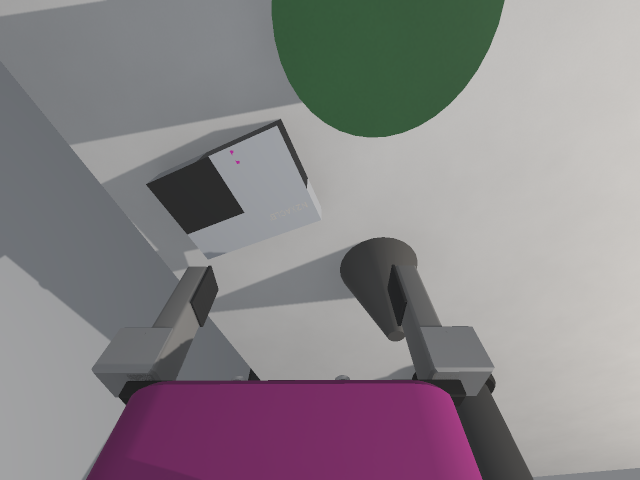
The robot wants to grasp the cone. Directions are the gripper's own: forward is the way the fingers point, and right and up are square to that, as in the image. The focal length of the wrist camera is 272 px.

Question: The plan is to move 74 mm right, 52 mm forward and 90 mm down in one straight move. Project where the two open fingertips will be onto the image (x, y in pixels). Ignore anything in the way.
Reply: (339, 311) and (445, 311)

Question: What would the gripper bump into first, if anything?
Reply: Nothing
